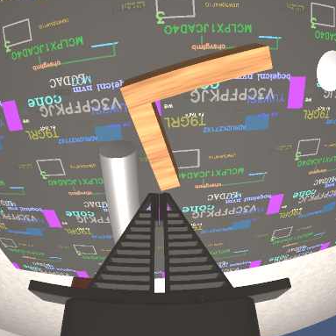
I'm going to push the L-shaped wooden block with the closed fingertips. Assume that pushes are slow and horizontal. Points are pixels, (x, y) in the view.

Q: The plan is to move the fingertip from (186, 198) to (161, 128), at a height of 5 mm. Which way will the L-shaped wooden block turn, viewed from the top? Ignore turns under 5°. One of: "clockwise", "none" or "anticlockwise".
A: clockwise
